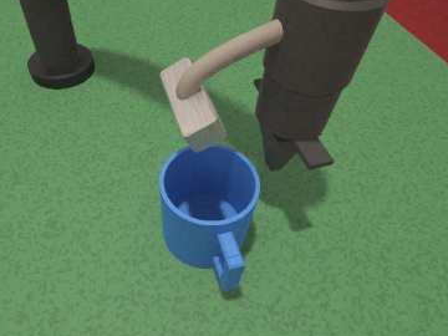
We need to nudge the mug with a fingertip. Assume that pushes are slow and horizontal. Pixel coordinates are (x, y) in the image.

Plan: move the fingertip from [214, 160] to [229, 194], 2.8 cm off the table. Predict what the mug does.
It slides, and turns clockwise by about 15° (seen from above).
